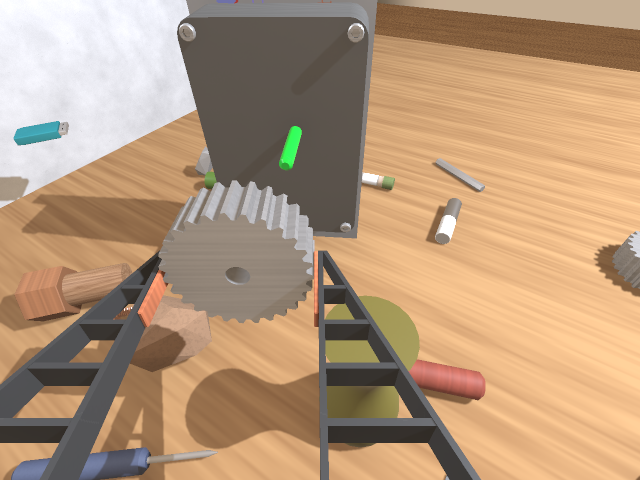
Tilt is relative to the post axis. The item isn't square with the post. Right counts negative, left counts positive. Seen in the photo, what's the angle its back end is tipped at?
-4°
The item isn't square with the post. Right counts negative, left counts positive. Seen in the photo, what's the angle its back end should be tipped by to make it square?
4°
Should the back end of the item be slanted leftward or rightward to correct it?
It should be slanted leftward.
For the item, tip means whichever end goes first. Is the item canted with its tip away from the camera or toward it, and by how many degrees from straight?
Tip away from the camera, 7°
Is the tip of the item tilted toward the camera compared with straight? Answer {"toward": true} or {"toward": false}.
{"toward": false}
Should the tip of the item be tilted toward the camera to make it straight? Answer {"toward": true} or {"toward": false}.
{"toward": true}
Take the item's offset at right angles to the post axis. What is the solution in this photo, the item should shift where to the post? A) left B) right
B
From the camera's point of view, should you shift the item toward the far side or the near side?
The near side
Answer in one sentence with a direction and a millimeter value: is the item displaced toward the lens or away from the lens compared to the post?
It is displaced 6 mm away from the lens.
